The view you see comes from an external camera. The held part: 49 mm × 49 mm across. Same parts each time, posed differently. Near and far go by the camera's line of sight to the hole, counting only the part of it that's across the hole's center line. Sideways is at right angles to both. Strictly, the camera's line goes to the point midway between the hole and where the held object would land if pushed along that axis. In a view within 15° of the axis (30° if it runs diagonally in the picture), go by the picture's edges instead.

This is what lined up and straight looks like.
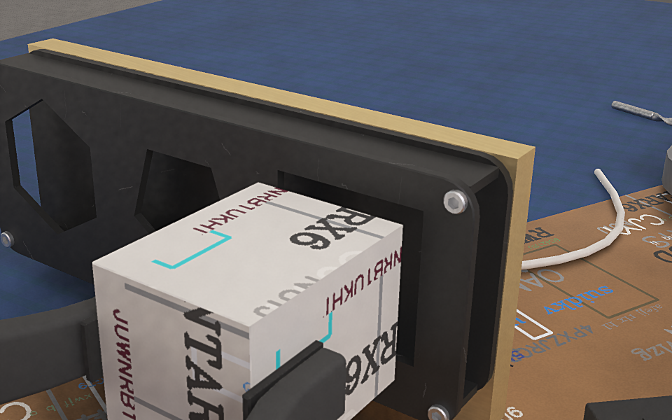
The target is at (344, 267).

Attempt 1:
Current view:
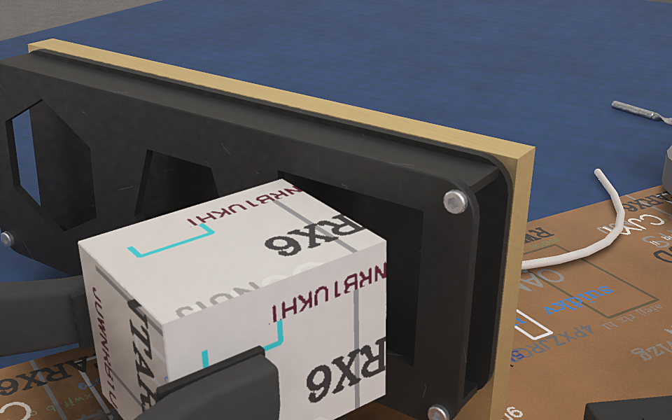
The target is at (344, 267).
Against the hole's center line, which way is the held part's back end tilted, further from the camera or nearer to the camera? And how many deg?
Further, 16°
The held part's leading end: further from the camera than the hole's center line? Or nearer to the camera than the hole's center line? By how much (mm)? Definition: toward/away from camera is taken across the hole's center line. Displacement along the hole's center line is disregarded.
Nearer, 1 mm
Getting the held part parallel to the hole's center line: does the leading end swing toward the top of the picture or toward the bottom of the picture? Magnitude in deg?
Up, 11°
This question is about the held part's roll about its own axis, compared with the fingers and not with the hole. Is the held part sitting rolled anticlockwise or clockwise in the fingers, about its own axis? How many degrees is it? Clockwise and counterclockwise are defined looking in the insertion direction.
0°
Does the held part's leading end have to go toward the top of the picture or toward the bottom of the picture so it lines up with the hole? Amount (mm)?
Up, 2 mm
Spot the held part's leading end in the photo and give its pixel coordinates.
(333, 283)

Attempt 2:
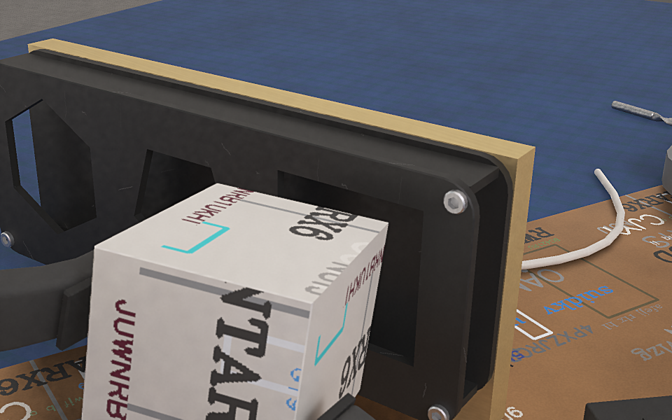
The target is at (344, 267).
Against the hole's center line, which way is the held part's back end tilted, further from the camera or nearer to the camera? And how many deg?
Nearer, 19°
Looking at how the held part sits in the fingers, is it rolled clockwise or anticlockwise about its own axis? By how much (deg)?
Anticlockwise, 16°
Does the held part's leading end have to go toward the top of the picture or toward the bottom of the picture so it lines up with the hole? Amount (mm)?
Down, 4 mm
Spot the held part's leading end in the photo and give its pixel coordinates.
(289, 286)

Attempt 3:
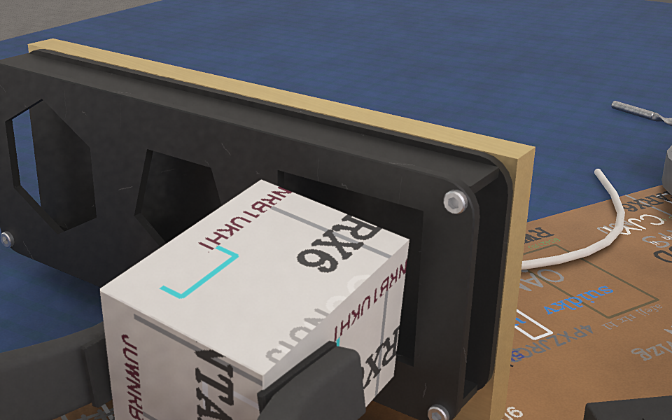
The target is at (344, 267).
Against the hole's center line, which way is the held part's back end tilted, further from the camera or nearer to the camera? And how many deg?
Further, 4°
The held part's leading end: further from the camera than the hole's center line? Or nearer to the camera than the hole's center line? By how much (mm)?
0 mm
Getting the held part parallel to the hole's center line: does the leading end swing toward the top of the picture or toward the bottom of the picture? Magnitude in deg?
Down, 6°
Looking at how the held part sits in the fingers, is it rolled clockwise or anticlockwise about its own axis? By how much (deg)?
Clockwise, 16°
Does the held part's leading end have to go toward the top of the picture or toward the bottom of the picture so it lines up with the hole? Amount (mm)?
0 mm
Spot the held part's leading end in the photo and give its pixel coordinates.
(328, 278)

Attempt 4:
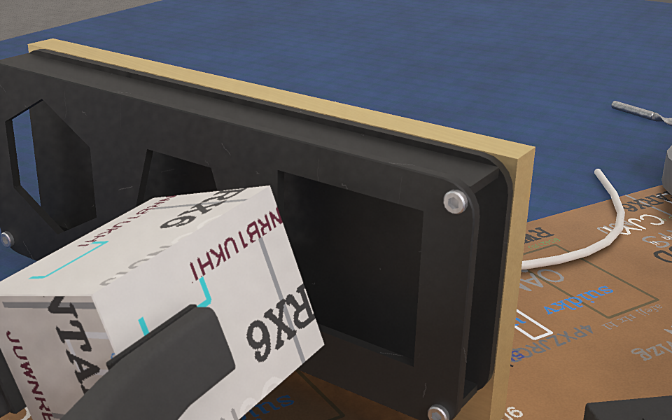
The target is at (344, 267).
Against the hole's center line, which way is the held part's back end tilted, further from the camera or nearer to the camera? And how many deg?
Further, 3°
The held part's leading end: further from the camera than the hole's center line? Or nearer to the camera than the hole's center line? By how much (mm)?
Further, 18 mm
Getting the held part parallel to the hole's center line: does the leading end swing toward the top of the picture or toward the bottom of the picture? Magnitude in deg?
Down, 3°
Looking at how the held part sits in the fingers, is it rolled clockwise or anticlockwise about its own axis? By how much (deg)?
Clockwise, 1°
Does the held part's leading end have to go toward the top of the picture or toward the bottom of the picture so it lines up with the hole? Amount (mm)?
Down, 17 mm
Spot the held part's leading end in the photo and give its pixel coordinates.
(236, 268)

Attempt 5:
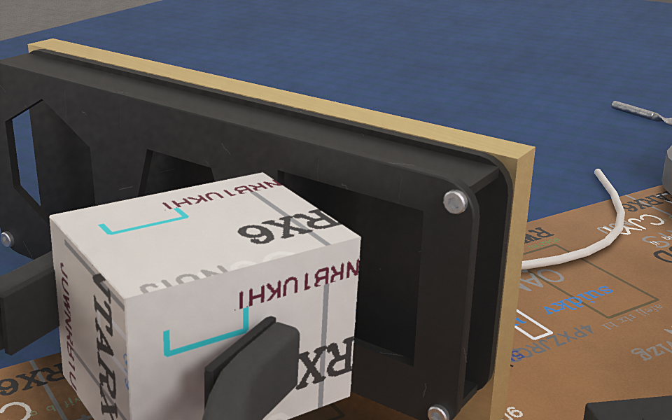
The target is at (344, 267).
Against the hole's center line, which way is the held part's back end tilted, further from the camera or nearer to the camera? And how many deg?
Further, 15°
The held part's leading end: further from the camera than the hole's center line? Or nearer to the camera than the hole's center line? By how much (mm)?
Further, 1 mm
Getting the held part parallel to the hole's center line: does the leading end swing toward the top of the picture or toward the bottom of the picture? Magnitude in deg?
Up, 15°
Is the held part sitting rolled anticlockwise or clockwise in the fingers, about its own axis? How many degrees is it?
0°
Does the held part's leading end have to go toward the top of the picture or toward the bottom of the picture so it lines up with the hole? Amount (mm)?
Down, 3 mm
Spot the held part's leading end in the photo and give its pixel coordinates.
(305, 280)

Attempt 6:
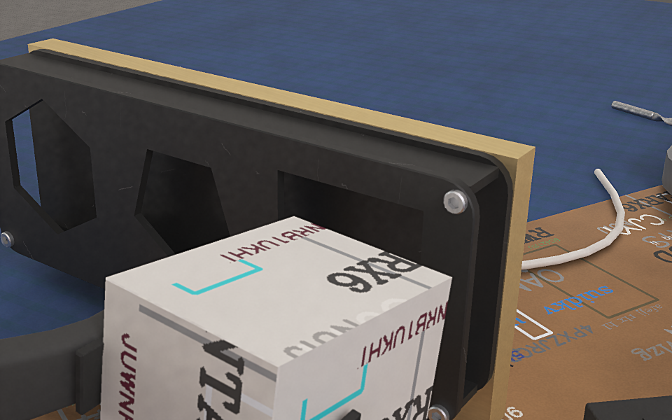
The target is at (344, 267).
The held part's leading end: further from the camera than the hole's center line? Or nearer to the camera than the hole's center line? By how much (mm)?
Nearer, 16 mm
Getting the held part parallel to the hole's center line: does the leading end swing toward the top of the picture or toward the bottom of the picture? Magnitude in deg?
Up, 7°
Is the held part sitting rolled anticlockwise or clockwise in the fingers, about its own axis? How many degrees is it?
Anticlockwise, 7°
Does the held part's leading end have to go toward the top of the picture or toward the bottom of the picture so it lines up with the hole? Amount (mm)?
Up, 16 mm
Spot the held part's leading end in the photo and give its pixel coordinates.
(357, 331)

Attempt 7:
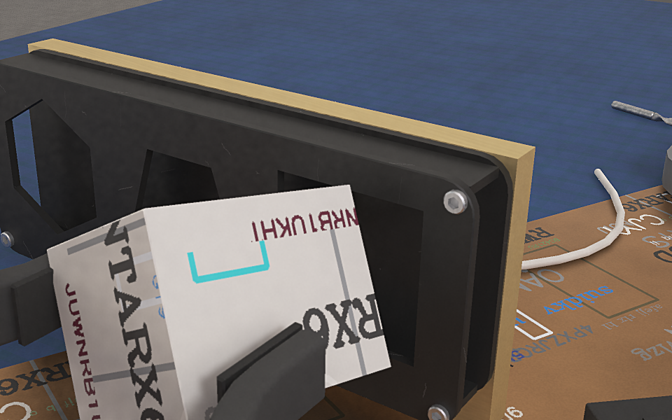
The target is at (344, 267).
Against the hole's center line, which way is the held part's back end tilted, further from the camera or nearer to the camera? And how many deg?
Further, 2°
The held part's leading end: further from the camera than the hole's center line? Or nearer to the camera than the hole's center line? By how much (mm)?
Nearer, 1 mm
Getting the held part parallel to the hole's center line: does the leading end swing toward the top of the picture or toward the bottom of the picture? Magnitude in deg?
Up, 16°
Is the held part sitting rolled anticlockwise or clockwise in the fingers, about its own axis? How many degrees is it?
Anticlockwise, 28°
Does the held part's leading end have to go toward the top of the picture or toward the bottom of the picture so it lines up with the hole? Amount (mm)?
0 mm
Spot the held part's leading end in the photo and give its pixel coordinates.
(311, 288)
